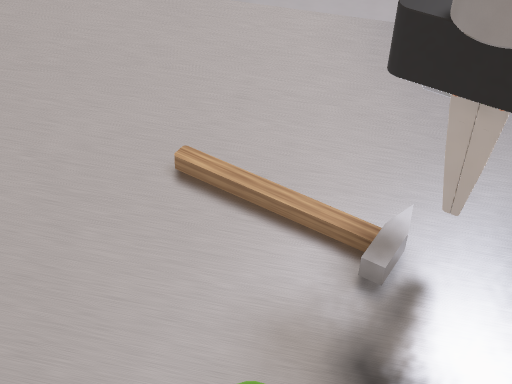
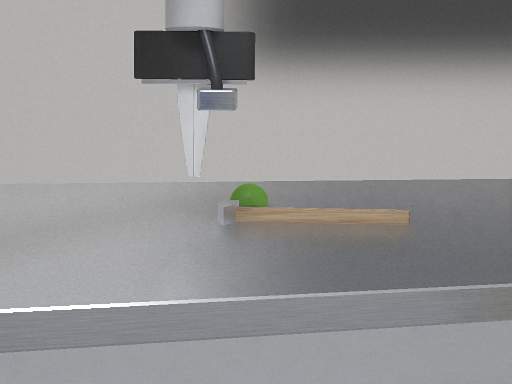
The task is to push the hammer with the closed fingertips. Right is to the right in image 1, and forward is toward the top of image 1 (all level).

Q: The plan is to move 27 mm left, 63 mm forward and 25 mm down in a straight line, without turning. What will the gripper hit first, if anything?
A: Nothing
